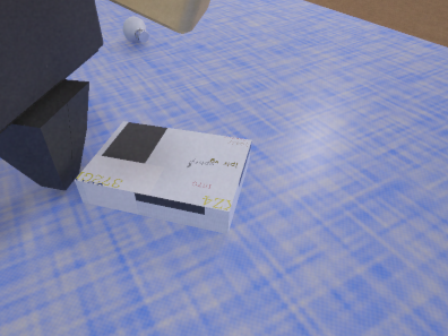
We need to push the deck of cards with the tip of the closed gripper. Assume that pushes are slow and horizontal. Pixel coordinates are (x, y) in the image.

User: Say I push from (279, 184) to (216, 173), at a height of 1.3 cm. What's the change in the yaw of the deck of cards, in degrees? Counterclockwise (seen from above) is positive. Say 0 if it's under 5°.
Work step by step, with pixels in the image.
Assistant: In the image, it goes mostly left.
The center of mass is at (168, 170). Projected to the push's height, it's at (168, 164).
The push's line passes through the center of mass.
Pushing left, through the center of mass, slides it with almost no turn.
Answer: 0
